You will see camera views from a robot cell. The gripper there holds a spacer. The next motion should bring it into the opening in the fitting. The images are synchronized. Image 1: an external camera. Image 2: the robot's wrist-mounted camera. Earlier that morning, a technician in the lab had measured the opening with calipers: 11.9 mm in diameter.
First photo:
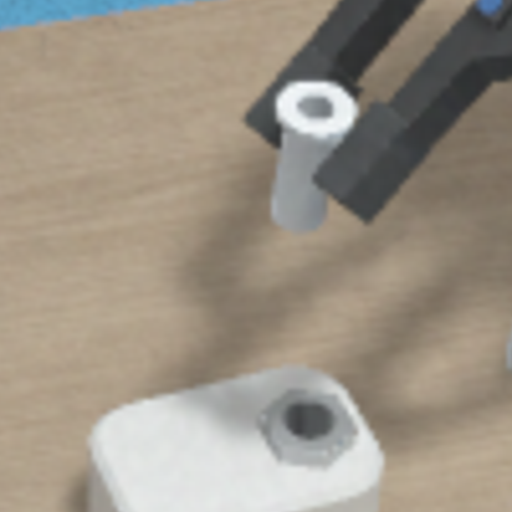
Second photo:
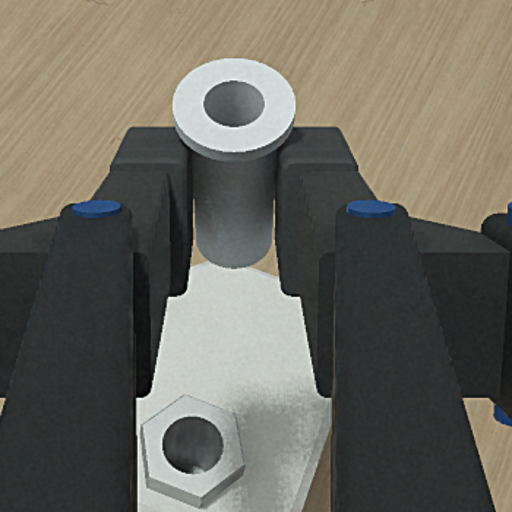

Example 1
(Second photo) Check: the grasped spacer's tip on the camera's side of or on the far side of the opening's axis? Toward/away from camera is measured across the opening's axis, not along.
Far side

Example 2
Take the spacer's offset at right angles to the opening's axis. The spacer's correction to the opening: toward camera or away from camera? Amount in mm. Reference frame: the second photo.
Toward camera, 6.6 mm.

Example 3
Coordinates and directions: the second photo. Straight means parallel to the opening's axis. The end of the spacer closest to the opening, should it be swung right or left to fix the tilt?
It should be swung left.

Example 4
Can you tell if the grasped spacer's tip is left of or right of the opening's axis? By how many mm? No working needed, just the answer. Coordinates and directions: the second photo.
Right, 0.7 mm

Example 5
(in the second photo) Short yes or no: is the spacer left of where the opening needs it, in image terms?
No
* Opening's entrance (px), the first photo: (308, 419)
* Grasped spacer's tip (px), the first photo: (298, 212)
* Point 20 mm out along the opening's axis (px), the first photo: (314, 355)
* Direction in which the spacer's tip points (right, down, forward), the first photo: [-0.06, 0.72, 0.69]
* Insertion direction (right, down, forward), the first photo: [0.00, 0.78, 0.63]
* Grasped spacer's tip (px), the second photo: (234, 236)
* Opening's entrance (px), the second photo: (192, 444)
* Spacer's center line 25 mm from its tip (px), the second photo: (234, 128)
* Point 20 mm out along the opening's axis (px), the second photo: (200, 400)
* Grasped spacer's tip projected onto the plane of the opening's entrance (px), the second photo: (202, 414)
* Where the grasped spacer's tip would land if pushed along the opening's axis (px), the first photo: (282, 428)

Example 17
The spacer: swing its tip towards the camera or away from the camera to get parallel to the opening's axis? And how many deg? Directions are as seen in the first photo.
Towards, 4 degrees
